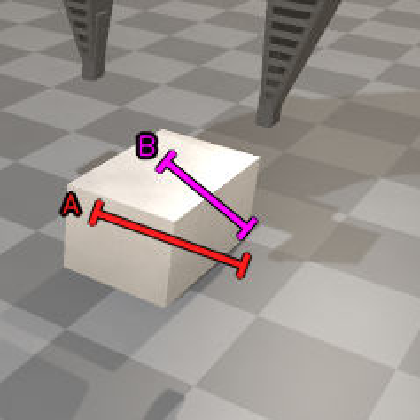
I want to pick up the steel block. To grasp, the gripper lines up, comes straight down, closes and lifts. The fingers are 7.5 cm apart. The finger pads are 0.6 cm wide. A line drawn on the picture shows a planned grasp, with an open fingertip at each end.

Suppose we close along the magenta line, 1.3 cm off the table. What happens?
It slips out as the fingers close.
